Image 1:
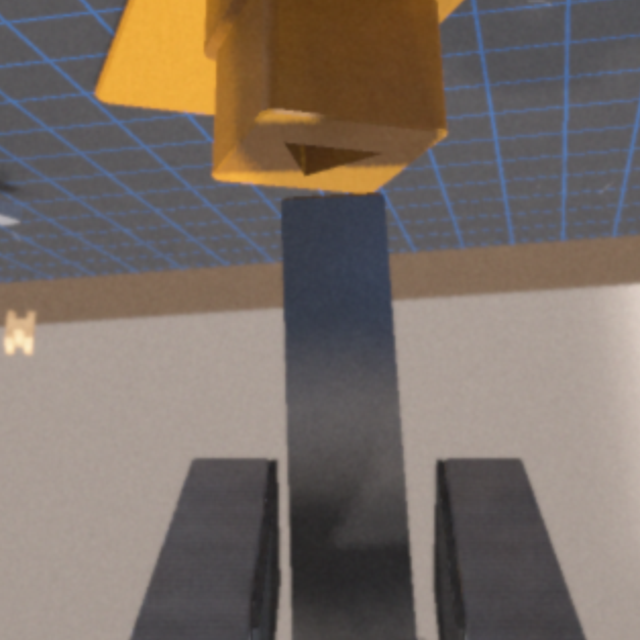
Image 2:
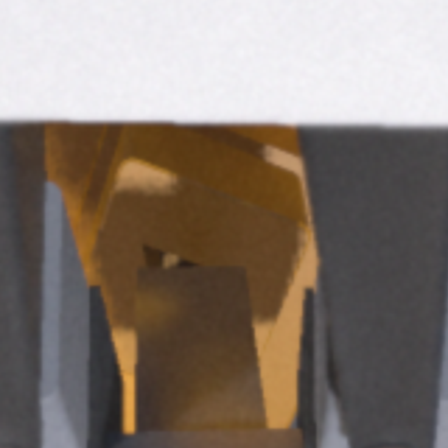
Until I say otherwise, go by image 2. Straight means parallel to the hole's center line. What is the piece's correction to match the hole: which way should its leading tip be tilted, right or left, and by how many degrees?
Right, 1.7 degrees
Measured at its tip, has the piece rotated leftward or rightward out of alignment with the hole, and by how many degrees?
Leftward, 1.7°
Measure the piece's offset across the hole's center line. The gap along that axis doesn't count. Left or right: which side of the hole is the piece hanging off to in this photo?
right
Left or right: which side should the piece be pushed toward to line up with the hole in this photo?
left
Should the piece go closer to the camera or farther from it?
Farther
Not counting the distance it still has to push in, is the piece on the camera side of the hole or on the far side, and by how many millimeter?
On the camera side, 2.8 mm.
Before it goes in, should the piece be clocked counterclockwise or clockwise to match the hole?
clockwise
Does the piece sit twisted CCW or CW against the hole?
It sits twisted 21.3° CCW.
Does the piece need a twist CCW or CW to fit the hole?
It needs a 21.3° twist CW.
